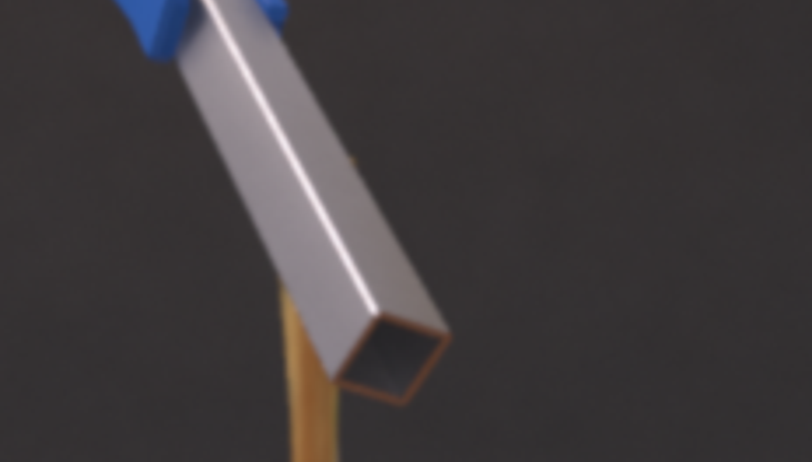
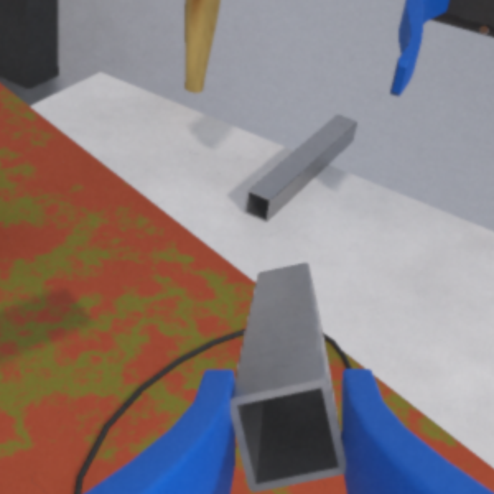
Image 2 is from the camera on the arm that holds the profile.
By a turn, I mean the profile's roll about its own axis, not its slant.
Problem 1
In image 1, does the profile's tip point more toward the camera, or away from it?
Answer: toward
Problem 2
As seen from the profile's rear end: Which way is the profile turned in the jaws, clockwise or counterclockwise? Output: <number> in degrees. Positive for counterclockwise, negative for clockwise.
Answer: 12
